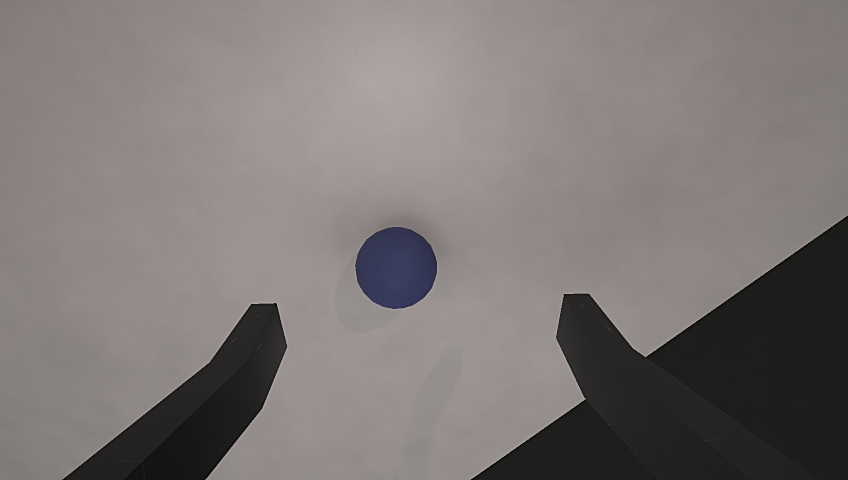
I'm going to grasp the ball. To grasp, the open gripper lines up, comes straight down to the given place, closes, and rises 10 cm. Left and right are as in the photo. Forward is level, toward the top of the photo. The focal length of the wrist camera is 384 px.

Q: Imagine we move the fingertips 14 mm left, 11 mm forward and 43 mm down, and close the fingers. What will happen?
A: It's held firmly, and lifts cleanly.

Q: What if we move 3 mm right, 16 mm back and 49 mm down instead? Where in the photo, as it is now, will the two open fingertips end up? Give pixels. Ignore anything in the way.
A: (321, 288) and (530, 281)

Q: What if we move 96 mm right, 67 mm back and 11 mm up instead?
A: (512, 453) and (750, 444)
